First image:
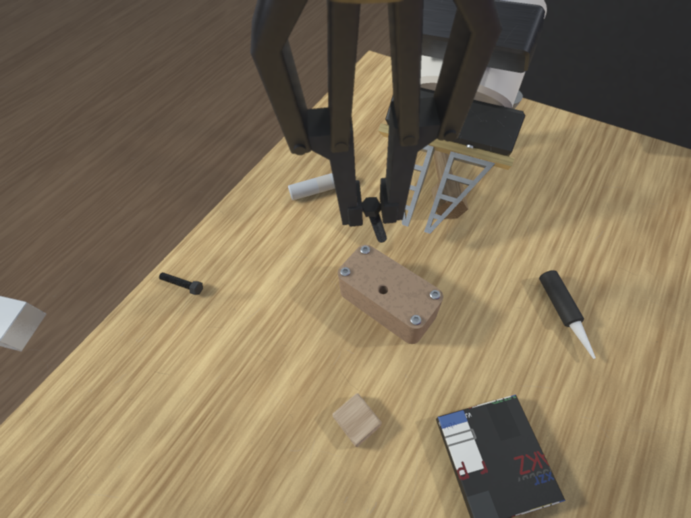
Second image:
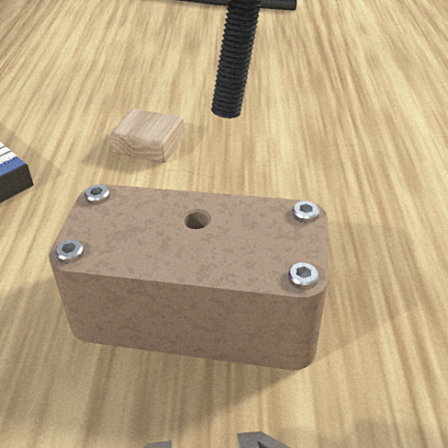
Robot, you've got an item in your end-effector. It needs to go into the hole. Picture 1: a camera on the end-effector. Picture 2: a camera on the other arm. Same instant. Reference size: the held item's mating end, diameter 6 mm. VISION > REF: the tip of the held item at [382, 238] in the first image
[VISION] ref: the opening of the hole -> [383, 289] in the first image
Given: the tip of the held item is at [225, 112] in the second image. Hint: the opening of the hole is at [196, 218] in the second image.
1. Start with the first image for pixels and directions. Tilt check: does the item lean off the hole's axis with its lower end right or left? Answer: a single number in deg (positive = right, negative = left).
12
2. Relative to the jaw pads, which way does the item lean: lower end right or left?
Right
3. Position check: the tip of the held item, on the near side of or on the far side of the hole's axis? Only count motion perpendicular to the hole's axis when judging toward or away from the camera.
Far side
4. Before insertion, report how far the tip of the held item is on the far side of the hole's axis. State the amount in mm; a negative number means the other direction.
13.2
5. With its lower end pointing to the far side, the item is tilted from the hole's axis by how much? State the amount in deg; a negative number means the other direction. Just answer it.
2
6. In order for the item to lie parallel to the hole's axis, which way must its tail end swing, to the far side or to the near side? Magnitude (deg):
Far side, 2°
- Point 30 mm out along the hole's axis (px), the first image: [384, 265]
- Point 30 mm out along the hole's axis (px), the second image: [190, 118]
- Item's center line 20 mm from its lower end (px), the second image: [243, 7]
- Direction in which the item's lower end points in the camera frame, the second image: [-0.11, 0.83, 0.54]
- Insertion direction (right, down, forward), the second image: [0.06, 0.77, 0.63]
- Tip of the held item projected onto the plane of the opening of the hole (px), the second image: [227, 249]
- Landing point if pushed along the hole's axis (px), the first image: [380, 271]
